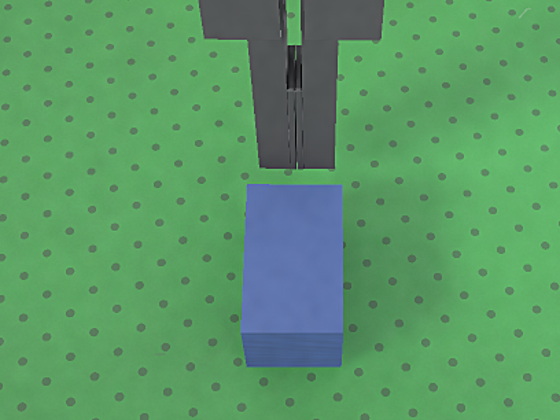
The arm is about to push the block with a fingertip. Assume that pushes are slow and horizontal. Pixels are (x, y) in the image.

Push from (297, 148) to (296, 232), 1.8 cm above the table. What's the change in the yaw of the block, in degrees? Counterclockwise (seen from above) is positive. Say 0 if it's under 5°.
0
